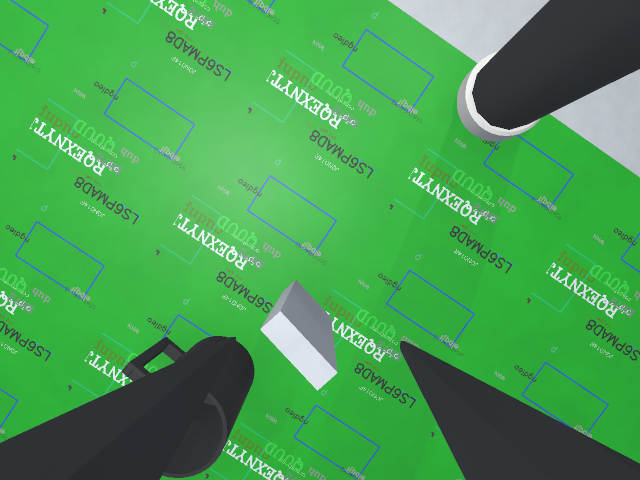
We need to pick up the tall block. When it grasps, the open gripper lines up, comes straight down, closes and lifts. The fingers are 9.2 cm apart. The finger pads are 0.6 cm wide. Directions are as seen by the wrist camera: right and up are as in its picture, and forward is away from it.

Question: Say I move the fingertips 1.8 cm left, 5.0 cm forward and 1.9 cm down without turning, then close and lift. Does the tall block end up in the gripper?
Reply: Yes

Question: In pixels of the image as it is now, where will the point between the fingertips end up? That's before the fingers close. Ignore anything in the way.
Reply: [294, 341]

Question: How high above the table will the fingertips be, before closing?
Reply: 10.5 cm

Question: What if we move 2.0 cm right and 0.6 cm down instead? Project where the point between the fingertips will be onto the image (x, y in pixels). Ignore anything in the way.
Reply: [353, 352]

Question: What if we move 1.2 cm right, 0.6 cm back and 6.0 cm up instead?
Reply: [340, 235]

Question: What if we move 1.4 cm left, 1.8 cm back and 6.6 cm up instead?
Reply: [288, 223]

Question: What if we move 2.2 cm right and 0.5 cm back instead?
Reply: [359, 346]

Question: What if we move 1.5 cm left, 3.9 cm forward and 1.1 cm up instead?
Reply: [297, 304]

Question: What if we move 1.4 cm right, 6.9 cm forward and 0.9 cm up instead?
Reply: [335, 298]

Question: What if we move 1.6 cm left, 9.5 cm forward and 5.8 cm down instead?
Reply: [301, 363]
